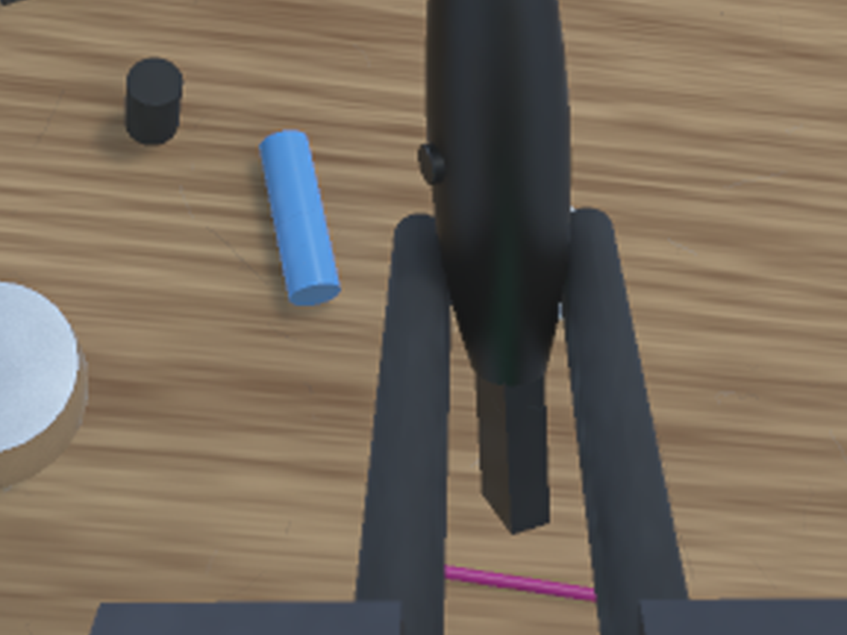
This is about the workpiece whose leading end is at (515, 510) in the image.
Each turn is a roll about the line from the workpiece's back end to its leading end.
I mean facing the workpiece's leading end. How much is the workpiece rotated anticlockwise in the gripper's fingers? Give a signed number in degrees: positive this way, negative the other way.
-24
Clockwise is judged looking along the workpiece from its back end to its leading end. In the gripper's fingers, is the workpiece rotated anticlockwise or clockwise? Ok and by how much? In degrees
24° anticlockwise
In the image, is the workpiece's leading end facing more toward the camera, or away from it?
away
